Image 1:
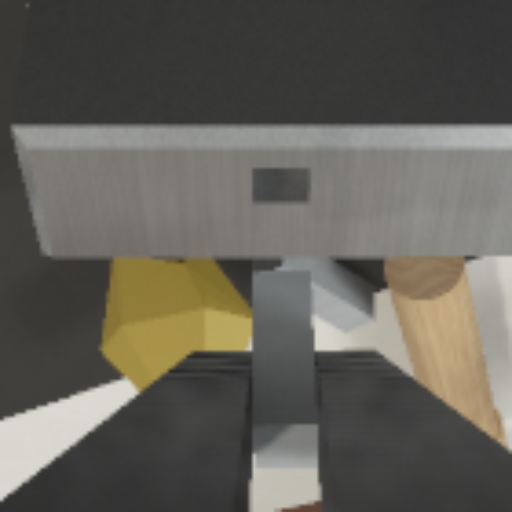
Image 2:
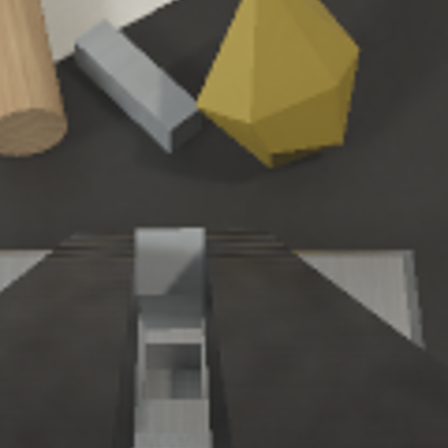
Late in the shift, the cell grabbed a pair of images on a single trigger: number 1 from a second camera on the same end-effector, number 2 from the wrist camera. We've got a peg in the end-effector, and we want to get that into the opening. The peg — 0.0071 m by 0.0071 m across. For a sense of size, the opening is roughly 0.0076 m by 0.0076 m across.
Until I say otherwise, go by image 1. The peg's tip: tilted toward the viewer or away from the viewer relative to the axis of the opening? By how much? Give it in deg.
16 degrees away

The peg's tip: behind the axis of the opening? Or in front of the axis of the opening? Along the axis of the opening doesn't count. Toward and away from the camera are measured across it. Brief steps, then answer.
Image 1: tip at (282, 292), opening at (280, 186)
Image 2: tip at (172, 300), opening at (173, 371)
Let g be the gap along the axis, d the offset away from image 1's camera, and s the offset to the right in image 1
s ≈ 0.1 mm
In image 1 it looks 13.3 mm out along the axis: 0.81 g + 0.59 d = 13.3
In image 2 it looks 8.6 mm out along the axis: 0.38 g + 0.92 d = 8.6
Solving: g = 13.7 mm, d = 3.7 mm
Answer: Behind

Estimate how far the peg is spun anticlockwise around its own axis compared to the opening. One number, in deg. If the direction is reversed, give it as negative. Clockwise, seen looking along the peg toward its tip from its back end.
1

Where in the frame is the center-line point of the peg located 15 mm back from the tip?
(284, 380)

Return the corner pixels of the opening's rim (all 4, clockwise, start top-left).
(251, 168), (310, 168), (309, 203), (251, 203)

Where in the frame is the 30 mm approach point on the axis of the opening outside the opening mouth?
(282, 395)

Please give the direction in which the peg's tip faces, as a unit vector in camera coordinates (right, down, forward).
[-0.02, -0.60, 0.80]

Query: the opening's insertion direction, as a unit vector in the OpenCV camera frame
[-0.01, -0.80, 0.60]

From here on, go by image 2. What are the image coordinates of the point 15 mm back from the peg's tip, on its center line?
(171, 278)

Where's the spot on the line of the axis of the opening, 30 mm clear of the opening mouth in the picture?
(173, 266)

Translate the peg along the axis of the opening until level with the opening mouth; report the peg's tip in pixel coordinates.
(172, 346)

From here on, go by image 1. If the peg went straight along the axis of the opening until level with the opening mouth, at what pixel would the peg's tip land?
(281, 201)

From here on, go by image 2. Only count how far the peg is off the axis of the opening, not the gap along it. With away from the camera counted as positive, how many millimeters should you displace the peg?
-3.5 mm

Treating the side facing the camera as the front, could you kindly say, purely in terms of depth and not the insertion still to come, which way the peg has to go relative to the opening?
Toward the front

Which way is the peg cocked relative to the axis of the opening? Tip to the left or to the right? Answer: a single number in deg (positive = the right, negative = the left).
1

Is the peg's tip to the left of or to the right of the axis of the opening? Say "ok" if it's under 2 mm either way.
ok
